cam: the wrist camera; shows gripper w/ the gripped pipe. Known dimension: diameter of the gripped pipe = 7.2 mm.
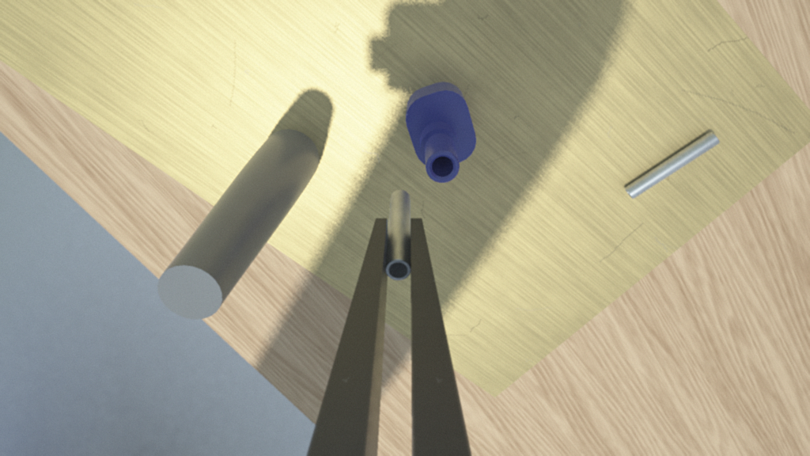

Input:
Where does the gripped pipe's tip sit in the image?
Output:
(400, 198)
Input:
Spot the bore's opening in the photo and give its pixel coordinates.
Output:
(442, 167)
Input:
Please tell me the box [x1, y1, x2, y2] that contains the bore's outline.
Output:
[431, 157, 453, 177]
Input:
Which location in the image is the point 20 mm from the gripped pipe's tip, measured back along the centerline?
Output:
(399, 224)
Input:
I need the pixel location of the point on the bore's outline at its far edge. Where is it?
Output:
(442, 177)
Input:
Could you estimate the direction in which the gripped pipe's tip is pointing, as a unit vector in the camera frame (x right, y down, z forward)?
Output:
[0.00, -0.48, 0.88]
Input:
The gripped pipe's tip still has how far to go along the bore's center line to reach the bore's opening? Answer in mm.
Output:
17.0 mm
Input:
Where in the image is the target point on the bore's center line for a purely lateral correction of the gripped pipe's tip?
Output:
(444, 182)
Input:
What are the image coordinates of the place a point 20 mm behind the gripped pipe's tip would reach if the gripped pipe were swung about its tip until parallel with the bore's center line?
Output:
(398, 222)
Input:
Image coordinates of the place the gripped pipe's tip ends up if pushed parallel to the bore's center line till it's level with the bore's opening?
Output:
(401, 182)
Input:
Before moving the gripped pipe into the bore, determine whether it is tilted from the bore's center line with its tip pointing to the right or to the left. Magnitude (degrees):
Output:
Left, 1°
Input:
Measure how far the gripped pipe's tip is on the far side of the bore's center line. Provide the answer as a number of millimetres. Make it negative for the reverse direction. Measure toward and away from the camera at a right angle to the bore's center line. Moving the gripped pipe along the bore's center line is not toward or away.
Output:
5.6
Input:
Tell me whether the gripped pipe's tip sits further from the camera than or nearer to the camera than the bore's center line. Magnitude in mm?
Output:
Further, 5.6 mm
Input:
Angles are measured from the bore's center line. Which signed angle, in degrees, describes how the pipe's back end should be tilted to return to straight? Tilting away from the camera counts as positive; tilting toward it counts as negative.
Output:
-3°
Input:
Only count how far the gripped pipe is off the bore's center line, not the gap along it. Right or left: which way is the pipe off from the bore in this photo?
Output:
It's off to the left.
